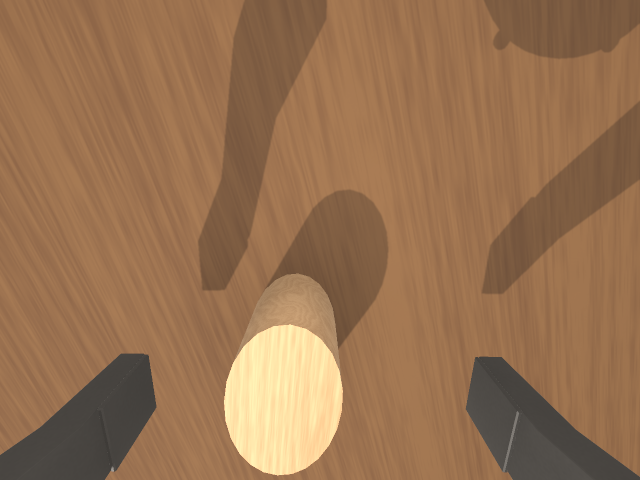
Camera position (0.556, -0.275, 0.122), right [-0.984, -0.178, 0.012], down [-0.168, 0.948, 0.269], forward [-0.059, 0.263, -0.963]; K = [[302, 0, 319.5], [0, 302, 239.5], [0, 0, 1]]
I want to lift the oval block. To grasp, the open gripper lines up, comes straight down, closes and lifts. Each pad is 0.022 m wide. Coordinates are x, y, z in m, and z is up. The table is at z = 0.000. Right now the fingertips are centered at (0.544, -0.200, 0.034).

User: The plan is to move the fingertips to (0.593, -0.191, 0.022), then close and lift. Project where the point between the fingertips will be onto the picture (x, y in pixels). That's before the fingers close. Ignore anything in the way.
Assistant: (182, 360)

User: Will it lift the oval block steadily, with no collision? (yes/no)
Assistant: no

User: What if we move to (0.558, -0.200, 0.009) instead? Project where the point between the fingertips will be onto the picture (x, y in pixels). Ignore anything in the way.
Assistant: (280, 334)
